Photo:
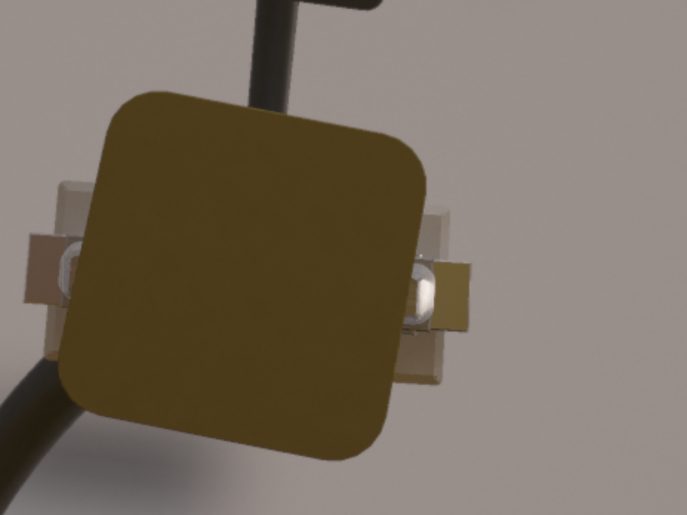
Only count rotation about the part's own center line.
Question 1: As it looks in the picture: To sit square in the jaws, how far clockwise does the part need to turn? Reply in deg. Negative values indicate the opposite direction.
-7
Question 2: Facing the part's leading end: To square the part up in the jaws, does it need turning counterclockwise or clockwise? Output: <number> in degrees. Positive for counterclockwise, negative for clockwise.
7
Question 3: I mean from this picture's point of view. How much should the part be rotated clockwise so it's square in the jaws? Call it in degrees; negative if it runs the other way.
-7
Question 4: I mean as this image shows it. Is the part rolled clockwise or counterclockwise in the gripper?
clockwise
